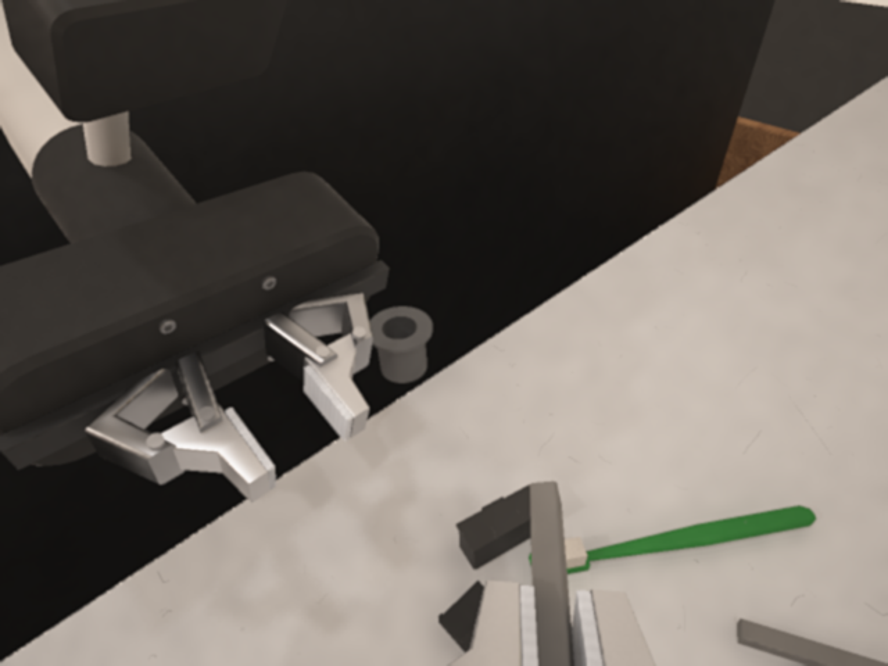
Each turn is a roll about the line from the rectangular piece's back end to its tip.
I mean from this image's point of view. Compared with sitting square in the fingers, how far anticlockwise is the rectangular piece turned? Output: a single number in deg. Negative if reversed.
14

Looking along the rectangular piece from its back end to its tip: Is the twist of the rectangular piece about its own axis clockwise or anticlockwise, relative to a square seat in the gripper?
anticlockwise
